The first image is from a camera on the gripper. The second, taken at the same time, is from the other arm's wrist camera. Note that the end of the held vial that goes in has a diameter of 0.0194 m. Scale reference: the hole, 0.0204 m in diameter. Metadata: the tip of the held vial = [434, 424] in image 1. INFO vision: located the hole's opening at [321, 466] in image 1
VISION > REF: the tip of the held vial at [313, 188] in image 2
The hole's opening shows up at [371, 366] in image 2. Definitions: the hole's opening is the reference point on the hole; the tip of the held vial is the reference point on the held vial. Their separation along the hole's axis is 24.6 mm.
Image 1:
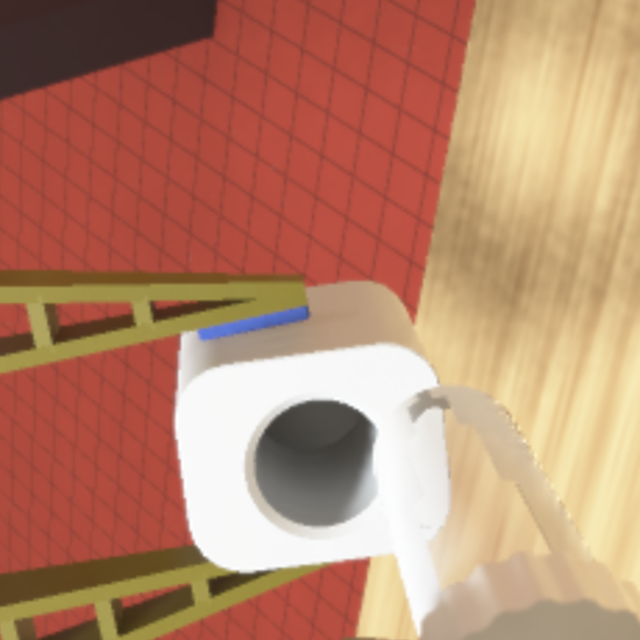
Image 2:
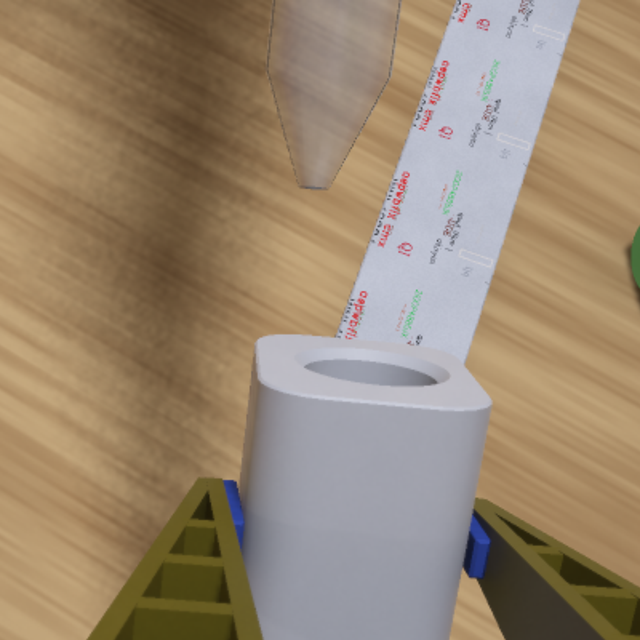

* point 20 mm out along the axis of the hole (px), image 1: [328, 503]
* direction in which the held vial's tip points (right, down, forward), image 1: [0.08, -0.32, 0.94]
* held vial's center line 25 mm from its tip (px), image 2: [333, 21]
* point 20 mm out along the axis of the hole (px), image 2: [390, 234]
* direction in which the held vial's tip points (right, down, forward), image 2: [-0.06, 0.94, 0.33]
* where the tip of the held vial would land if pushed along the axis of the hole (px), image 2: [295, 338]
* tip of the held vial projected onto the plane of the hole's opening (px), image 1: [417, 384]

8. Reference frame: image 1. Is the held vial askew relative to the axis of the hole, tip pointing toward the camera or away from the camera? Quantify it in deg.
0°

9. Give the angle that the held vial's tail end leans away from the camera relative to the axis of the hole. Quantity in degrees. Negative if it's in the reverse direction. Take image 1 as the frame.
0

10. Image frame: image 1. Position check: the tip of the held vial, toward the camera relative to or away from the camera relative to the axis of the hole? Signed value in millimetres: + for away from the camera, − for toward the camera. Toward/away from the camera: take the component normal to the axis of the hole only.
-7.9

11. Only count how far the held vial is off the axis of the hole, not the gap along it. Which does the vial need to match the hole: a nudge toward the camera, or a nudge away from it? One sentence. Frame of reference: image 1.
It needs a nudge away from the camera.

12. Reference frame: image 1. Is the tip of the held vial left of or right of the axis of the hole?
right

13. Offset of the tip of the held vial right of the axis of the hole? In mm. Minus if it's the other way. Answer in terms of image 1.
17.3

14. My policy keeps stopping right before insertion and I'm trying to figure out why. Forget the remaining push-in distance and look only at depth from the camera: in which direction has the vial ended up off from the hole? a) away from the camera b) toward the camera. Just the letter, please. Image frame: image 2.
a

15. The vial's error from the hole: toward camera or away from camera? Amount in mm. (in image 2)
Away from camera, 14.4 mm.

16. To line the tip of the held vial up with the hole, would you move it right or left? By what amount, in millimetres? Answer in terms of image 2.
right, 12.5 mm
